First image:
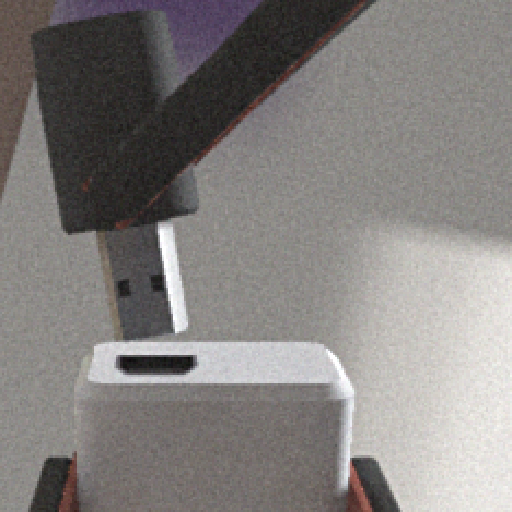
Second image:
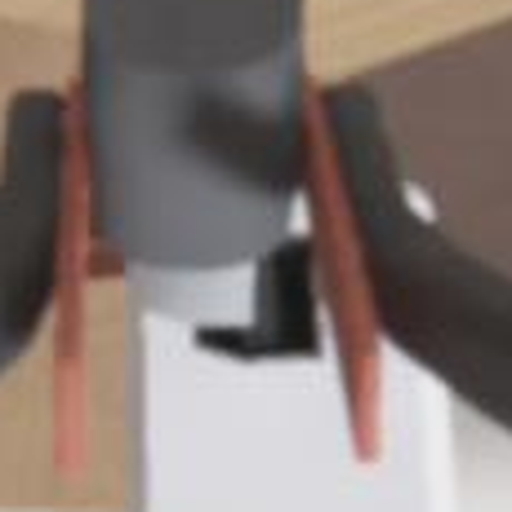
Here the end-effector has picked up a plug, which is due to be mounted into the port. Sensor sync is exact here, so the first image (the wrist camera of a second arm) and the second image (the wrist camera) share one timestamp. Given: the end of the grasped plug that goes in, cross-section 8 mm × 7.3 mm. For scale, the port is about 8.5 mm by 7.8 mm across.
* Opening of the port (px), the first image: (156, 364)
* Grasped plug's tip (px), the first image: (151, 335)
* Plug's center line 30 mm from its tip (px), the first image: (102, 45)
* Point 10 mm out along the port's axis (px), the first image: (155, 277)
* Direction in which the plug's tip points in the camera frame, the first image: [0.16, 0.95, 0.26]
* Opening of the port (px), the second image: (256, 297)
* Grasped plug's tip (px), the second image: (193, 272)
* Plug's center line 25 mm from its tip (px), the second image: (192, 43)
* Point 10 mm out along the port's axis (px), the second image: (240, 242)
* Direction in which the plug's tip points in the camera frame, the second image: [0.01, 0.57, 0.82]
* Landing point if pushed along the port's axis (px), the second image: (201, 295)
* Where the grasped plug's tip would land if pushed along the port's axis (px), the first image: (151, 373)
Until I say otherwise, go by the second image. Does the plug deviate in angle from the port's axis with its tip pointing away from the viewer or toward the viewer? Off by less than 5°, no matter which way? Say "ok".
Toward
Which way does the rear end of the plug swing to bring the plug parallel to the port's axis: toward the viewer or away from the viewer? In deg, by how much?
Toward, 7°
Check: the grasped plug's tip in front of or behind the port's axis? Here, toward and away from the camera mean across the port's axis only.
Behind
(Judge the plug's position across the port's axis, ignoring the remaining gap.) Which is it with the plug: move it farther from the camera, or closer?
Move it closer to the camera, 1.3 mm.
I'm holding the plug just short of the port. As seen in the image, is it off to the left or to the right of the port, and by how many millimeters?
To the left, 3.4 mm
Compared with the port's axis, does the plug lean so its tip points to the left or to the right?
Left
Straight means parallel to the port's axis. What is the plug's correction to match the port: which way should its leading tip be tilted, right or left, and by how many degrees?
Right, 9 degrees
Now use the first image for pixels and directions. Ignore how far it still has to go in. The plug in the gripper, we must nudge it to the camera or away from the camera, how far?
Away from the camera, 3.6 mm.
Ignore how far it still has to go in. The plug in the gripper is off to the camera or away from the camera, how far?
To the camera, 3.6 mm.
